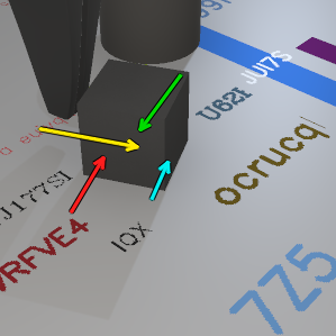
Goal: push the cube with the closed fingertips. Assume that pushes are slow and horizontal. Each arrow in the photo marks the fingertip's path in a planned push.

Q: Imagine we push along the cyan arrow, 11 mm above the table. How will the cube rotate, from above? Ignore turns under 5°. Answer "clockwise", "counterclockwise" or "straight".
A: counterclockwise
